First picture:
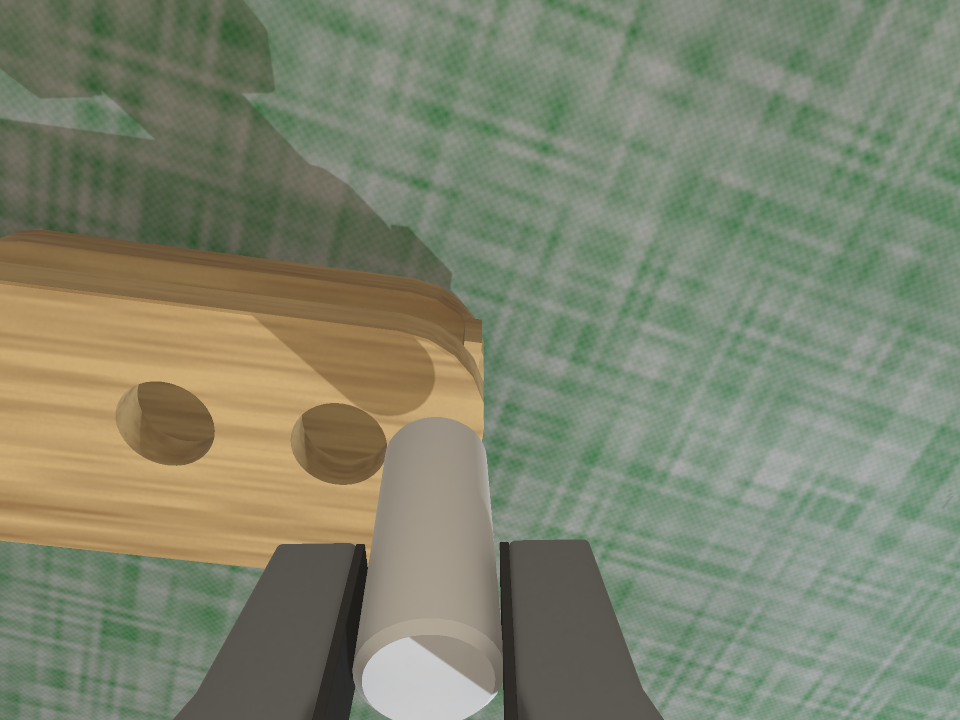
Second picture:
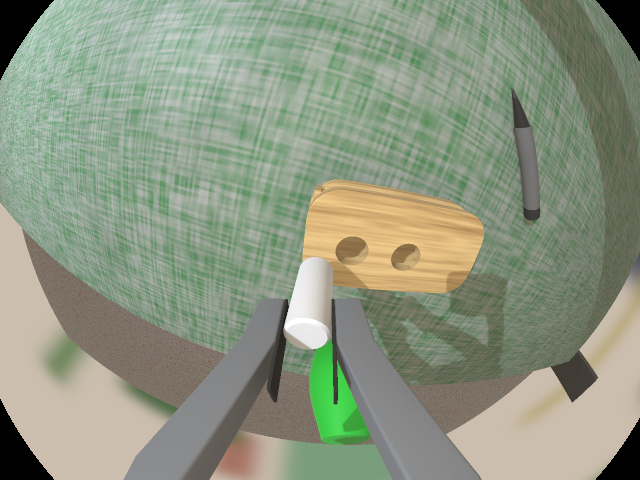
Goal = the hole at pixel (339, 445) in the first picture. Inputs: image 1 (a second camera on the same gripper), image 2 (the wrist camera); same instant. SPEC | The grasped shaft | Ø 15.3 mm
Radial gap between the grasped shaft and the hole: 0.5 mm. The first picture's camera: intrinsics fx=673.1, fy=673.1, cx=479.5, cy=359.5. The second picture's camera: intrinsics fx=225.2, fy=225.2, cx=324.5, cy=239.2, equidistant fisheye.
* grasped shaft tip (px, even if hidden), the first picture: (436, 456)
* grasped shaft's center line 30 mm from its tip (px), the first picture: (431, 609)
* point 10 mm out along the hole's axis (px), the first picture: (326, 480)
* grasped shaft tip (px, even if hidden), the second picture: (316, 270)
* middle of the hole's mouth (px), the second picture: (352, 251)
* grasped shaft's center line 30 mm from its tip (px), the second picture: (309, 316)
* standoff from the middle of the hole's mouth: 10.1 mm
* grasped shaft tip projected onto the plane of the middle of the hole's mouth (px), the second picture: (317, 259)
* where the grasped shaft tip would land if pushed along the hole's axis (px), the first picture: (439, 422)

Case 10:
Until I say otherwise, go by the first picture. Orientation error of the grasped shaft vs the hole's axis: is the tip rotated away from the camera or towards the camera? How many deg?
0°

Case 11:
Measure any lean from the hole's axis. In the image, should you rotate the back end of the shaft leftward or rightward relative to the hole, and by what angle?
Leftward, 3°

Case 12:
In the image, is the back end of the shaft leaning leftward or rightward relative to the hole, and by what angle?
Rightward, 3°

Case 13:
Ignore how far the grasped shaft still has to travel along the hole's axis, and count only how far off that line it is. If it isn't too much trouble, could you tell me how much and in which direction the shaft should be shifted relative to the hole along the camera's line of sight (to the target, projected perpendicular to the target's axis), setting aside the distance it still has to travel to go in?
8.6 mm away from the camera

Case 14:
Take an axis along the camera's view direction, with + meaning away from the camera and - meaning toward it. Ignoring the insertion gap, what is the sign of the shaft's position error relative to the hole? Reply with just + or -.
-
